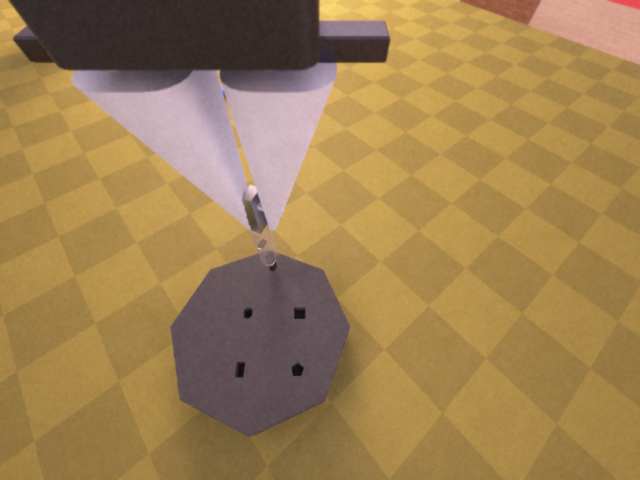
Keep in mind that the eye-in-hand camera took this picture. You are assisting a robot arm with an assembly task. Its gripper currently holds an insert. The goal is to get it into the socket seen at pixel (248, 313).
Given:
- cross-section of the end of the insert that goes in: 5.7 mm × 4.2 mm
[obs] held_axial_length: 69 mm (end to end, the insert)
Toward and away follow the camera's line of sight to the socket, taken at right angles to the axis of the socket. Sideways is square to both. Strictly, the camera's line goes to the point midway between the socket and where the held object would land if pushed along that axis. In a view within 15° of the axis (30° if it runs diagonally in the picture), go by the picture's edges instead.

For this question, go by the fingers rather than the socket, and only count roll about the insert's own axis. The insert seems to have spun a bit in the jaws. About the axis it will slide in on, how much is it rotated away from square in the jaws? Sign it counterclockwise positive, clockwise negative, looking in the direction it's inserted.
-24°
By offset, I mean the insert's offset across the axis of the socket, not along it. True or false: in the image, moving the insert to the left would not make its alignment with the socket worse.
True
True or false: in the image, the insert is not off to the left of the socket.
True
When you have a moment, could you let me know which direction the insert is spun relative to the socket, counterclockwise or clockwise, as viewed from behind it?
Clockwise
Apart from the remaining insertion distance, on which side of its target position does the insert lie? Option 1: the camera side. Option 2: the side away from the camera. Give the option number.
2
